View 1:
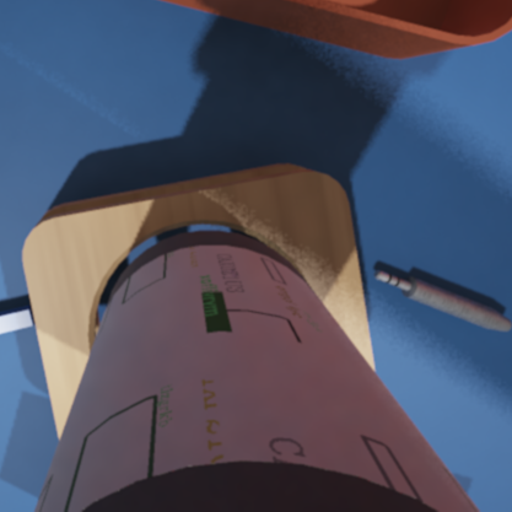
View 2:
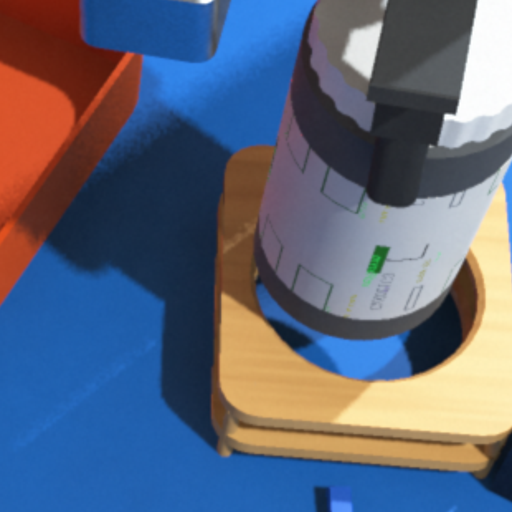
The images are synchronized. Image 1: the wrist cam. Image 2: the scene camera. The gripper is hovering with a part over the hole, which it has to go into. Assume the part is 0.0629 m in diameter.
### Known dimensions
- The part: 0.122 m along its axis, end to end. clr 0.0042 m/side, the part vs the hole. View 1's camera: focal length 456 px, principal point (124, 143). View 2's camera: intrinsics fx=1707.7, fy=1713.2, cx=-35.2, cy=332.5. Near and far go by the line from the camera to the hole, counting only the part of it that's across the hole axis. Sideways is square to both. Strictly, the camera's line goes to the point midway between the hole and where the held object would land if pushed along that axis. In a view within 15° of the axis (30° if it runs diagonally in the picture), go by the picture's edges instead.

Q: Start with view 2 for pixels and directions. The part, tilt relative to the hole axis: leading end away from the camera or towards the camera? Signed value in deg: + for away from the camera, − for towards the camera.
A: 7

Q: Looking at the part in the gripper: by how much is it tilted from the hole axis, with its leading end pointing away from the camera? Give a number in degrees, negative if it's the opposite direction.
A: 7

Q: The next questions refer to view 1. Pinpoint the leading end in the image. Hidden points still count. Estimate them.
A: (210, 333)

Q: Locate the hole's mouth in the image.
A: (203, 333)

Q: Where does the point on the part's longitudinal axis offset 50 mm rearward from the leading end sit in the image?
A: (230, 464)

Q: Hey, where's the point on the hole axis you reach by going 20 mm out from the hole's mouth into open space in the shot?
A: (216, 367)

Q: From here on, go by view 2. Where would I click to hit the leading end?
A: (352, 253)

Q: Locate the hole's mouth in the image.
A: (367, 282)

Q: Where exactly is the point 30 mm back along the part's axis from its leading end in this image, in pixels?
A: (369, 205)

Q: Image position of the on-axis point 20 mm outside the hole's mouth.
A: (379, 246)

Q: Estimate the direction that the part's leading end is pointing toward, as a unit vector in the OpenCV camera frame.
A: [0.03, 0.43, 0.90]

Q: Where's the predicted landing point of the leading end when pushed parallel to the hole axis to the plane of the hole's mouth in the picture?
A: (345, 278)

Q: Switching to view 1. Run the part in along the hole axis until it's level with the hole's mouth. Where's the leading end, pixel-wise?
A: (202, 312)
